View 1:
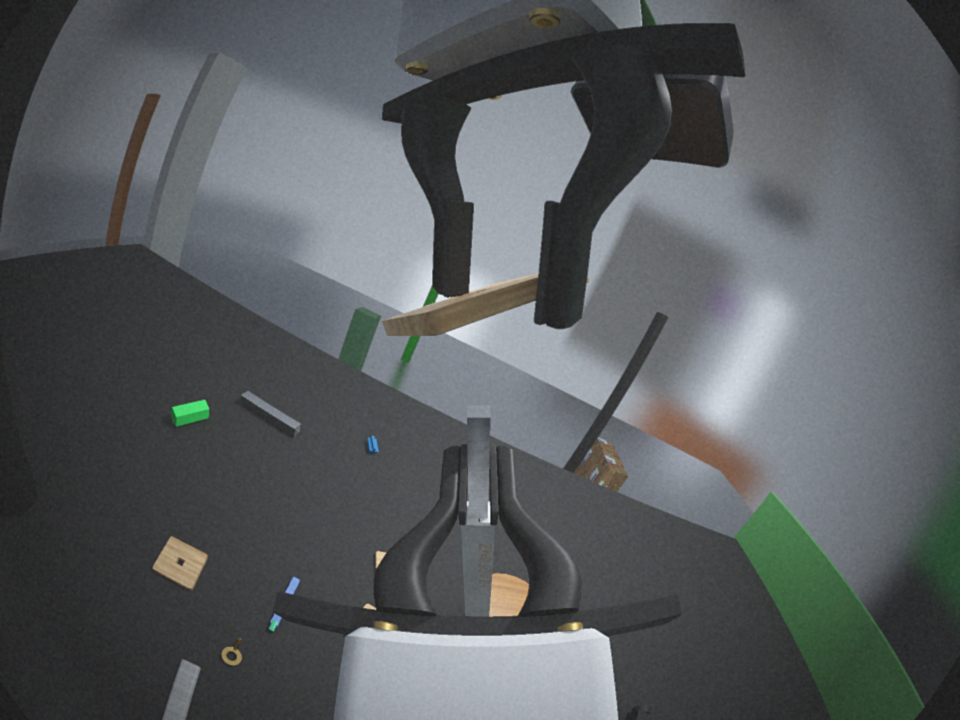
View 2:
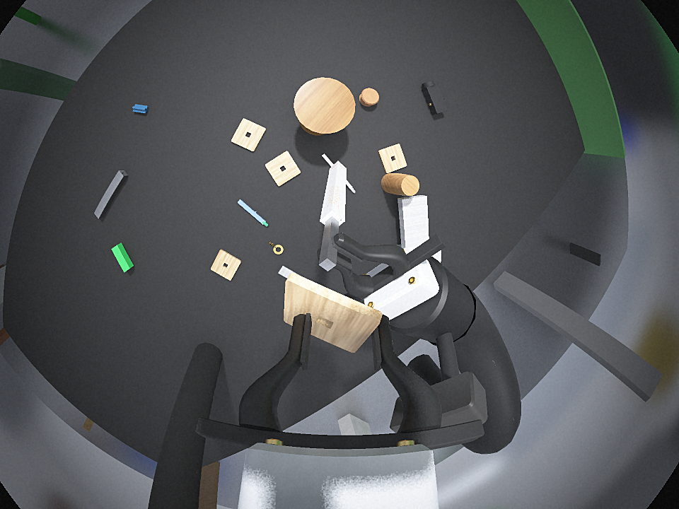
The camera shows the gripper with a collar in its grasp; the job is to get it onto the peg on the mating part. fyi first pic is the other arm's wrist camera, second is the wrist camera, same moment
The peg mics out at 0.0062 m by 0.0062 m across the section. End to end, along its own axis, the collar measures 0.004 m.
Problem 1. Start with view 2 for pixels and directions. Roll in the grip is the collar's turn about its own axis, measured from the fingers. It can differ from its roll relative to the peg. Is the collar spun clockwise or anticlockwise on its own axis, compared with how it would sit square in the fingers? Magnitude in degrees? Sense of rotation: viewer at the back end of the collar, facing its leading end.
clockwise, 13°
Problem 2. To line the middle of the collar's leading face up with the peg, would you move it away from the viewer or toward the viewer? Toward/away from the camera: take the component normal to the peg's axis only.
toward
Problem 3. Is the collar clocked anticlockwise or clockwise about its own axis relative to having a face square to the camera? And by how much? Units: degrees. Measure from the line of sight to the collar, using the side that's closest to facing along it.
anticlockwise, 2°
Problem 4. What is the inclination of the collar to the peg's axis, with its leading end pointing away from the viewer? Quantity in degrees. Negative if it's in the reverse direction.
-7
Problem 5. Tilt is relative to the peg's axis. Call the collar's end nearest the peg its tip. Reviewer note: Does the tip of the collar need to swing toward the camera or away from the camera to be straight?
The tip needs to swing 7° away from the camera.
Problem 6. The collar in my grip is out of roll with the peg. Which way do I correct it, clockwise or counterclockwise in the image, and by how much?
Clockwise, by 31°.
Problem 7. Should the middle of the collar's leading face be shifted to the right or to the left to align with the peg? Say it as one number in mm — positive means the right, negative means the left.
-2.5
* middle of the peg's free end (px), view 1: (478, 411)
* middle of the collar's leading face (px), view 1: (479, 309)
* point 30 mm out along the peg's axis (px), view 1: (478, 300)
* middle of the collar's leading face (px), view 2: (328, 314)
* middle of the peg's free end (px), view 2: (327, 264)
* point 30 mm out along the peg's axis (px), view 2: (322, 314)
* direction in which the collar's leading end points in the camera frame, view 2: [0.37, -0.67, 0.64]
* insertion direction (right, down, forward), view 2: [0.05, -0.65, 0.76]
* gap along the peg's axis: 28.6 mm
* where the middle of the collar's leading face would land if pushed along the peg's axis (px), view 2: (332, 268)
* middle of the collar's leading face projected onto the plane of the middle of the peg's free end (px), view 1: (479, 417)
